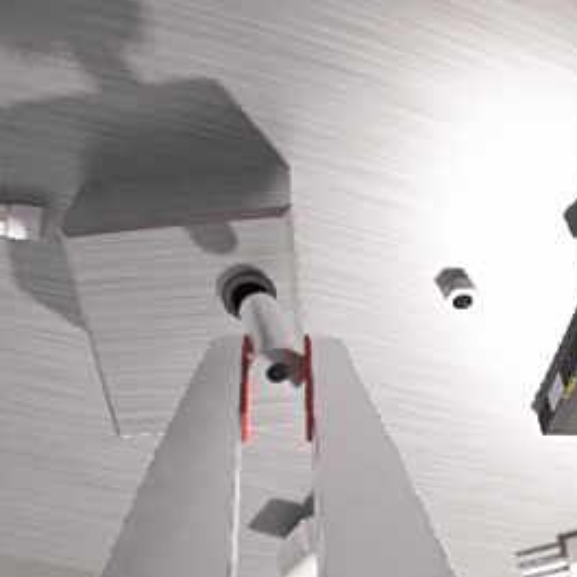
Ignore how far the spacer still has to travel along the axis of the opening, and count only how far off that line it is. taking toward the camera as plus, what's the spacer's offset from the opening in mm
+2.2 mm
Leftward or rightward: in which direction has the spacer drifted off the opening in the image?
Rightward
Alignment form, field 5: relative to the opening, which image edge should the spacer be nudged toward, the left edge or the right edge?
Left edge
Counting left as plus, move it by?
2.4 mm
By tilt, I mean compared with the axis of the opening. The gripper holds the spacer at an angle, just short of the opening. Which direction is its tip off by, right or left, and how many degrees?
Left, 9 degrees
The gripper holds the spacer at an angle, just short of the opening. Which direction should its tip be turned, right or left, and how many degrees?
Right, 9 degrees
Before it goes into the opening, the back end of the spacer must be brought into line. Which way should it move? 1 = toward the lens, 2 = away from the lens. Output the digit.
2
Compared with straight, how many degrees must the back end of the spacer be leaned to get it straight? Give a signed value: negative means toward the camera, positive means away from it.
+4°
